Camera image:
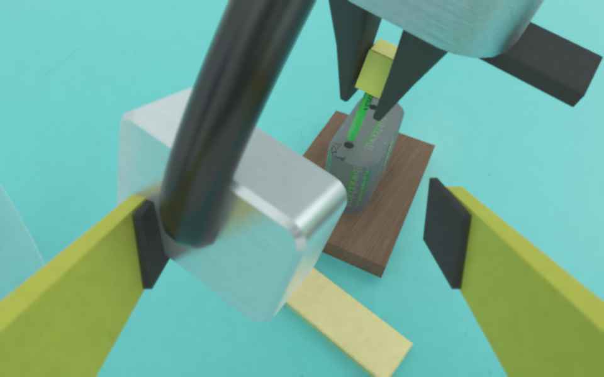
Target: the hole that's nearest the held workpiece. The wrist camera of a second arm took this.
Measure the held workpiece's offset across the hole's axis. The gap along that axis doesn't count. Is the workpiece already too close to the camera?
No
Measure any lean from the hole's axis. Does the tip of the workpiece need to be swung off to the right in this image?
Yes.
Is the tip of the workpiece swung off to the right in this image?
No.
